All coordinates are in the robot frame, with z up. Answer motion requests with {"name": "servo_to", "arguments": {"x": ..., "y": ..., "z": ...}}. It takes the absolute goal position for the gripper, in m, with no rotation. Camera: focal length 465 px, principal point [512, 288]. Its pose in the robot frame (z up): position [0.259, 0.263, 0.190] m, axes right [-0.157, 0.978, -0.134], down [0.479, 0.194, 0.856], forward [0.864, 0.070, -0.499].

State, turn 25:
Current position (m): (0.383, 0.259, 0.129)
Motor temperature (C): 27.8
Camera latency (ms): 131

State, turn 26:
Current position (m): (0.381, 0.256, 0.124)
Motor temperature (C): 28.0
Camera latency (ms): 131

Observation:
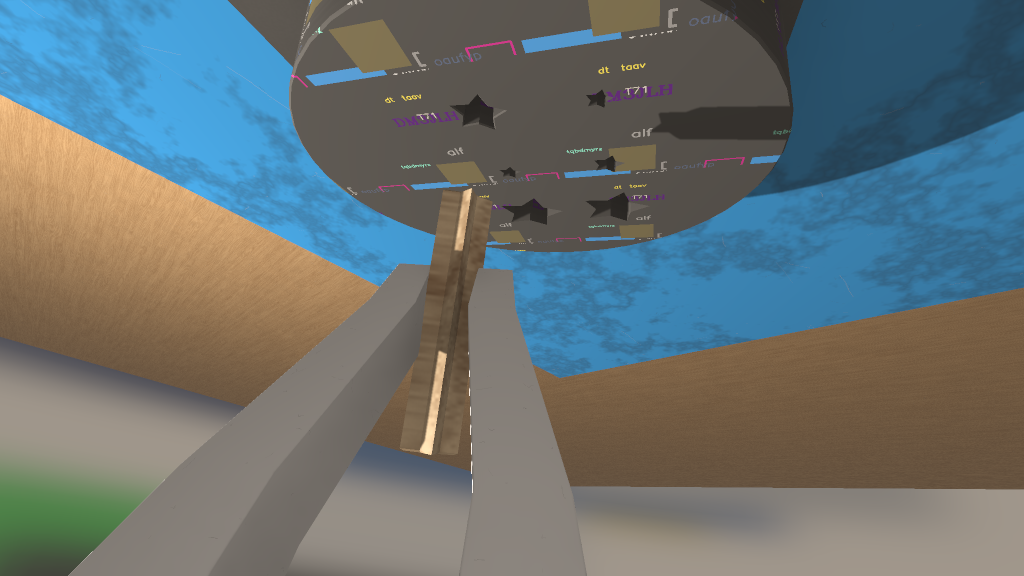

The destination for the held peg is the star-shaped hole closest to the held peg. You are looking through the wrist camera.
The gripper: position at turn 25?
(0.383, 0.259, 0.129)

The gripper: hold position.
{"name": "servo_to", "arguments": {"x": 0.381, "y": 0.256, "z": 0.124}}

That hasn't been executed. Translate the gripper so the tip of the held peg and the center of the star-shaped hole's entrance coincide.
{"name": "servo_to", "arguments": {"x": 0.369, "y": 0.254, "z": 0.101}}
